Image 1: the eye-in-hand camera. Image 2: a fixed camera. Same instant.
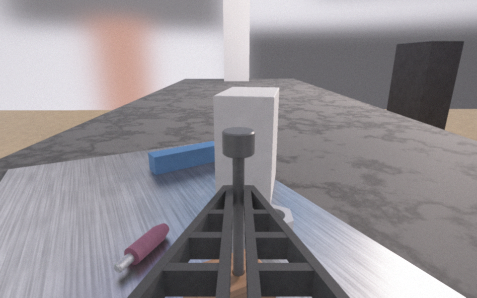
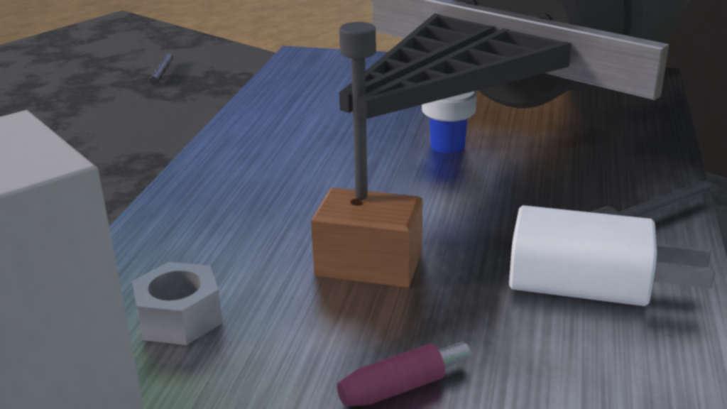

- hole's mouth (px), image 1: [238, 271]
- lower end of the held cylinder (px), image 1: [238, 275]
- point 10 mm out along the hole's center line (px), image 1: [238, 252]
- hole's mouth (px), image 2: [357, 201]
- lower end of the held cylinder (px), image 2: [361, 199]
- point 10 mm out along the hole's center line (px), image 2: [357, 176]
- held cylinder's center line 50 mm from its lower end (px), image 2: [358, 64]
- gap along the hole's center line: 0 mm
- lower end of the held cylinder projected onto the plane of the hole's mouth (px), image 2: [361, 199]
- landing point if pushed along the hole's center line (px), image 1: [238, 275]
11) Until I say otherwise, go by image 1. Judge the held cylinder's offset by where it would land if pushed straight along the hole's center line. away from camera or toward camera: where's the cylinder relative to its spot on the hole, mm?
toward camera, 2 mm
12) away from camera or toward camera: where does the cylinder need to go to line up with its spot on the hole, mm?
away from camera, 2 mm
